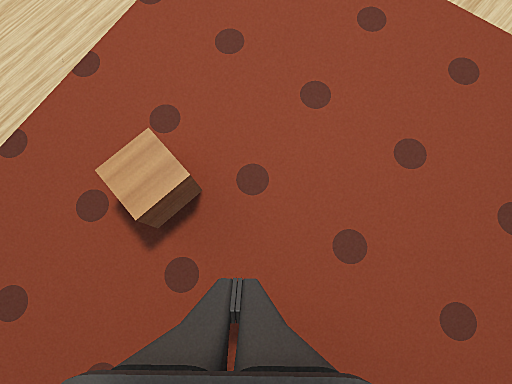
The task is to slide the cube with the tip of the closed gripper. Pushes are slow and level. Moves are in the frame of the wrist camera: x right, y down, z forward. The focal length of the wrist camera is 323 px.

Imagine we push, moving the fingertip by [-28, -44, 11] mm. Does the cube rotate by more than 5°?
Yes

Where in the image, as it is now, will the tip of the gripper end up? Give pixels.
[177, 178]

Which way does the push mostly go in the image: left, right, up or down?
up

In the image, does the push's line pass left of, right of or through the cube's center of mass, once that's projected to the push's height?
Right of it

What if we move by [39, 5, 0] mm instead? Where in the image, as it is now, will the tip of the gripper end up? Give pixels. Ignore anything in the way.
[333, 295]

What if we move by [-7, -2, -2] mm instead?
[220, 280]
